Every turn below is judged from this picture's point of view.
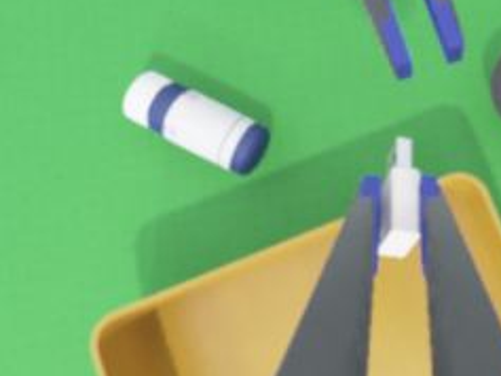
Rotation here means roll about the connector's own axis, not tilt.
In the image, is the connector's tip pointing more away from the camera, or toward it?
Away
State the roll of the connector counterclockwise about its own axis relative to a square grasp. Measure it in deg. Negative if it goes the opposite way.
-16
